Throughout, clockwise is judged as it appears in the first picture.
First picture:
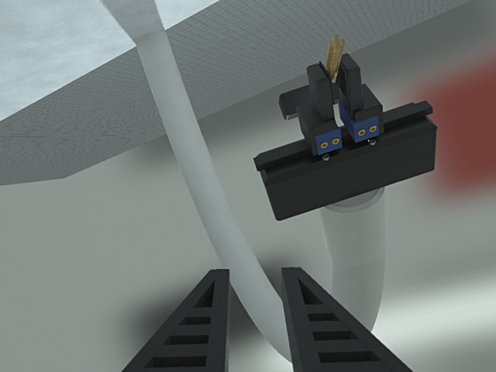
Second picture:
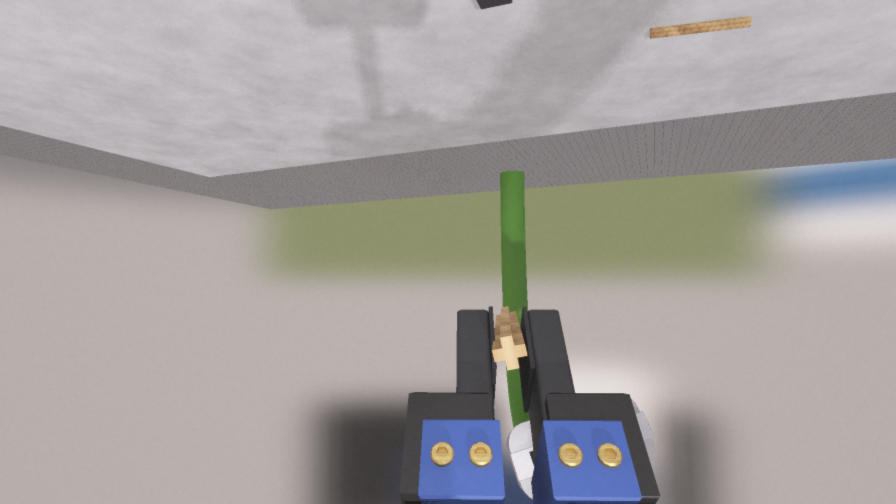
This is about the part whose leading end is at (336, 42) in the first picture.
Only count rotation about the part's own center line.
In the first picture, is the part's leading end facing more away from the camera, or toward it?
toward
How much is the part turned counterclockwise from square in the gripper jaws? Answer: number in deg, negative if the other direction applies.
-12
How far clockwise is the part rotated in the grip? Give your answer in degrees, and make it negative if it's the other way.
12
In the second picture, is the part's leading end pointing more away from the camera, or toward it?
away
